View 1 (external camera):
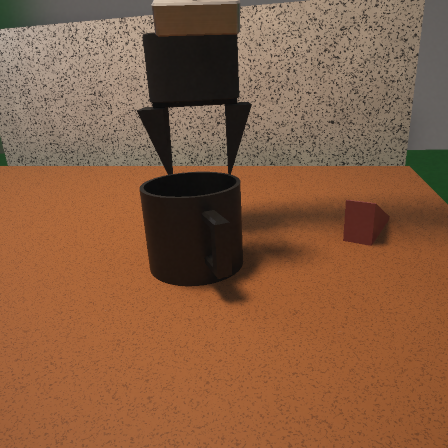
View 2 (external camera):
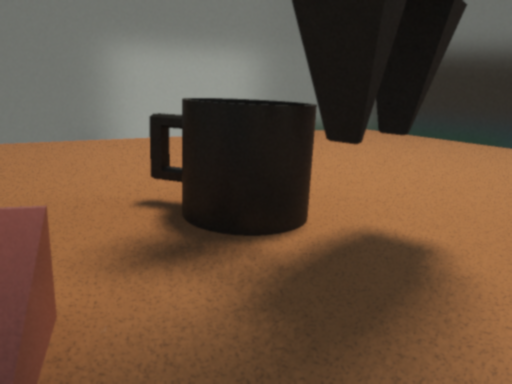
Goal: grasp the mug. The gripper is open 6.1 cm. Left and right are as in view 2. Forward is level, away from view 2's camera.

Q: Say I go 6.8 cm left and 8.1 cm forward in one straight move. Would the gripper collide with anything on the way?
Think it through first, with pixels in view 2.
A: Path of the gripper's tip: (371, 137) to (246, 119)
Height above the table: 6.3 cm to 6.3 cm
After 4.3 cm, a finger hits the mug at (266, 105).
Answer: Yes
